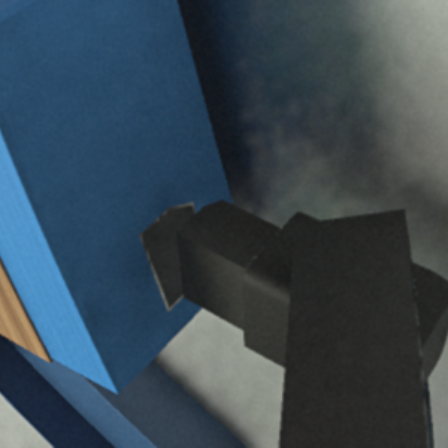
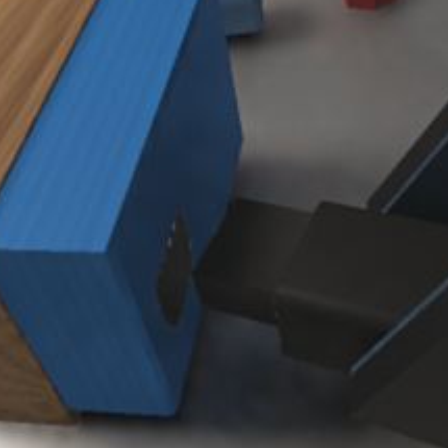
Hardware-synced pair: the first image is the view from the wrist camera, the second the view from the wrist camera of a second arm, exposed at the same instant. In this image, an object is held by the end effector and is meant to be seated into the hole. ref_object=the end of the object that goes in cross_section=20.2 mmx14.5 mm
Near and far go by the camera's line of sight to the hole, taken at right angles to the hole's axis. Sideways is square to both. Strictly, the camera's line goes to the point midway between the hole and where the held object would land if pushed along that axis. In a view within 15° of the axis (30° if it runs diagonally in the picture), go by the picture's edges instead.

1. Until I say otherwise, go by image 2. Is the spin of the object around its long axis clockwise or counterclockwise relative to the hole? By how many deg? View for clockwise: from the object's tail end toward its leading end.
1° counterclockwise

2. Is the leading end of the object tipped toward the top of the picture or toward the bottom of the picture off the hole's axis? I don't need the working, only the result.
Up

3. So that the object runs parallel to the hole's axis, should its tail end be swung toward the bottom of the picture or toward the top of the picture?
Up

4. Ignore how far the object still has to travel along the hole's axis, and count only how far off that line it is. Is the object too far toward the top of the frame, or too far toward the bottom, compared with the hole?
Too far toward the top

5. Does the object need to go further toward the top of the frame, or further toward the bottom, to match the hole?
Further toward the bottom

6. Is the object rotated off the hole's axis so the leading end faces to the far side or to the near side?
Far side

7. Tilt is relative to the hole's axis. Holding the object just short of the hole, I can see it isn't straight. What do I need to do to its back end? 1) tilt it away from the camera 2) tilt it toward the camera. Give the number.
1

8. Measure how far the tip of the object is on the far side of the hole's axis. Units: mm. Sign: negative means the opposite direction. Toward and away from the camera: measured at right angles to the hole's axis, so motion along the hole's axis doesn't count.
3.2

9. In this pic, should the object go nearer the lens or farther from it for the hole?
Nearer
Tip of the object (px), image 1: (201, 243)
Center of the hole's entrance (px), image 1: (178, 251)
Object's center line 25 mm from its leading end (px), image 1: (306, 298)
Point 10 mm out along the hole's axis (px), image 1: (214, 264)
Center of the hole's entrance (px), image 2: (176, 275)
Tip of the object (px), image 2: (220, 259)
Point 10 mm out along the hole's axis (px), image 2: (227, 276)
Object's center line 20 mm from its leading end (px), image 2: (317, 282)
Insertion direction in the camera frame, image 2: [-0.98, -0.04, 0.18]
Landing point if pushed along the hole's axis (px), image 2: (182, 258)
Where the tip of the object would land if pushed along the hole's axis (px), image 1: (173, 234)

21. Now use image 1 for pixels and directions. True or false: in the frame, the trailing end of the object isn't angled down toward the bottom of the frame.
False

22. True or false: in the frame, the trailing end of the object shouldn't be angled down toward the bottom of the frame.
True

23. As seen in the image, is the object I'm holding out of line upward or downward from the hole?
upward

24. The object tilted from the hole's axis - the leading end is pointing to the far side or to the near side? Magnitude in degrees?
12° to the near side

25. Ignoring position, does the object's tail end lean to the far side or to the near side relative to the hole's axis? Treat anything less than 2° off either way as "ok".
Far side
